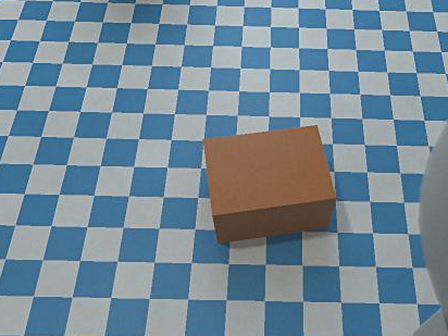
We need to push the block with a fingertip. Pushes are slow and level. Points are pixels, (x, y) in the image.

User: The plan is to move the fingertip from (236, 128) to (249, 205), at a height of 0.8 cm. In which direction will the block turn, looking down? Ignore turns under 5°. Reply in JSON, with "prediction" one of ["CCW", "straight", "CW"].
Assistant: {"prediction": "CCW"}
